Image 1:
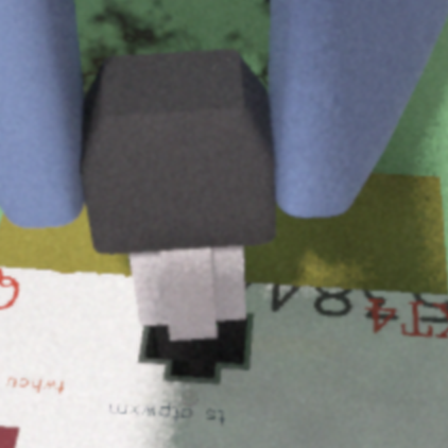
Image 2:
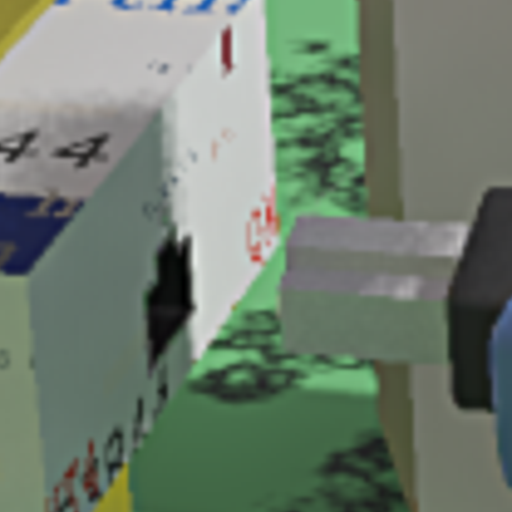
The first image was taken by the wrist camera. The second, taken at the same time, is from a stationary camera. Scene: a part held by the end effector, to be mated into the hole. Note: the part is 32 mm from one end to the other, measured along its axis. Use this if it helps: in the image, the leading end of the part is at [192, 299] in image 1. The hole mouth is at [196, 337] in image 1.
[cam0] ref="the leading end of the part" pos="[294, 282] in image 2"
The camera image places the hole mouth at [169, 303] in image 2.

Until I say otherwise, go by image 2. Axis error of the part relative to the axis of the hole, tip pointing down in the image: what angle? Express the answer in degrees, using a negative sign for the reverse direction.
0
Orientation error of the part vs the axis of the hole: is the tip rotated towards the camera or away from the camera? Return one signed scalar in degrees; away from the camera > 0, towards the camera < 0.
-3
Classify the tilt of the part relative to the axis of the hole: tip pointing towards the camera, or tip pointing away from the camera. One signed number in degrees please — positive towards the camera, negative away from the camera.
3
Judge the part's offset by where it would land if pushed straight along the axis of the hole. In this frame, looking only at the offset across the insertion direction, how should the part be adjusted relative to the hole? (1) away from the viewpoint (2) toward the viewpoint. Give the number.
1
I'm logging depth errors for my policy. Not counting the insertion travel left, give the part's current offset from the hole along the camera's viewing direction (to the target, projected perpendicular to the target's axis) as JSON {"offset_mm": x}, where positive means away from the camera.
{"offset_mm": -1}
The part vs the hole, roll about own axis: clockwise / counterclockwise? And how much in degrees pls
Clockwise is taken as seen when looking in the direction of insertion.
8° counterclockwise
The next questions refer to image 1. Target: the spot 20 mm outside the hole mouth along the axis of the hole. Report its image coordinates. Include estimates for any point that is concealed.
[194, 229]
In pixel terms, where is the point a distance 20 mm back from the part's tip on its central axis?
[180, 174]
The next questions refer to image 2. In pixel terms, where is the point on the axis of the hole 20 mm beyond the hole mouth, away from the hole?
[393, 322]
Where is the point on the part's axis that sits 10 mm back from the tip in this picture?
[410, 291]
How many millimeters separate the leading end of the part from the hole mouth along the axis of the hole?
11 mm
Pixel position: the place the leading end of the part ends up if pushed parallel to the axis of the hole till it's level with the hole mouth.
[167, 272]
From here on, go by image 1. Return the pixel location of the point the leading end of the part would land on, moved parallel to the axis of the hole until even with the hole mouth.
[193, 358]
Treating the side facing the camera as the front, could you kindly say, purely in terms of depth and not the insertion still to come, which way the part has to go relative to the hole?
Toward the back
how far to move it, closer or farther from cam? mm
farther, 3 mm
